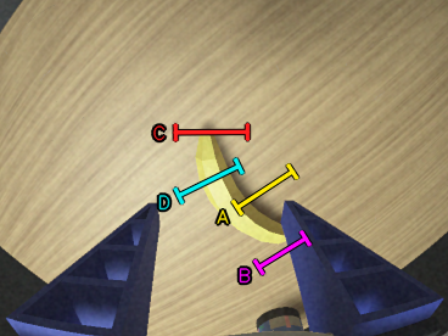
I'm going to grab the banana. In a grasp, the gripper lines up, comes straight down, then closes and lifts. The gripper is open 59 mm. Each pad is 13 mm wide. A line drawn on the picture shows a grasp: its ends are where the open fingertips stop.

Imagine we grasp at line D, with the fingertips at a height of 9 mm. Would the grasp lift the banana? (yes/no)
yes
